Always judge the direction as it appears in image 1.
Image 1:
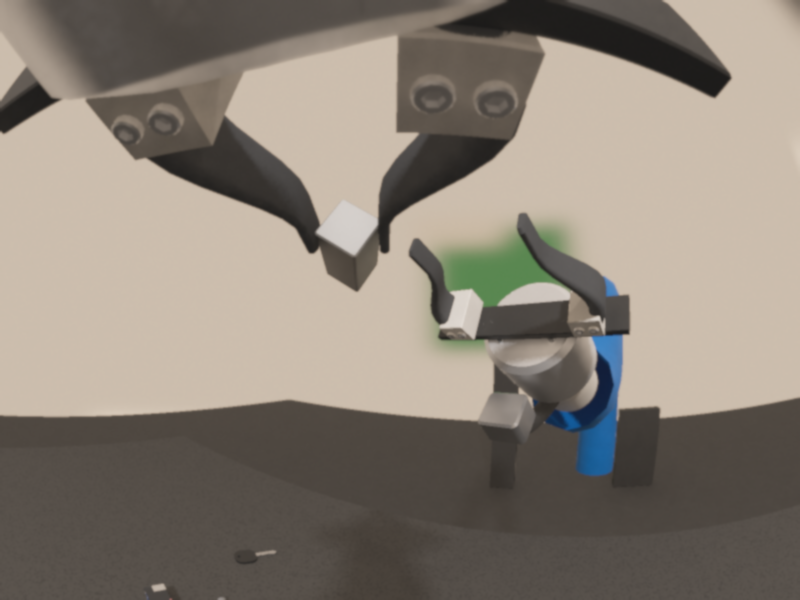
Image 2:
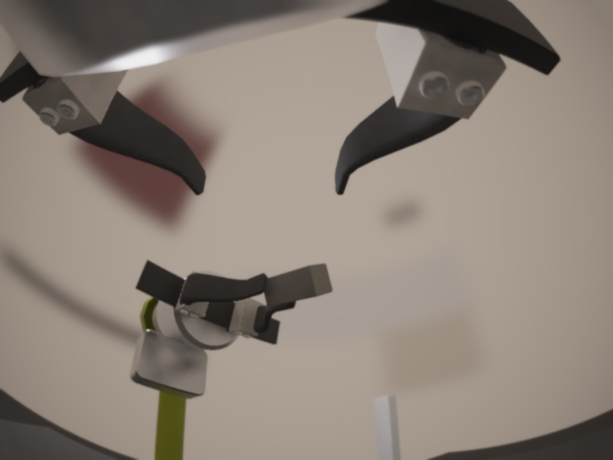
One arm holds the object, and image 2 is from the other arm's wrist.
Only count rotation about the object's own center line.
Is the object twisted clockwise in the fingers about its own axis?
Yes

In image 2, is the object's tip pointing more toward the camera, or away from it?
Toward

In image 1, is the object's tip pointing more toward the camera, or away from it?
Away

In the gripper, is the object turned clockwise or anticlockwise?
Clockwise
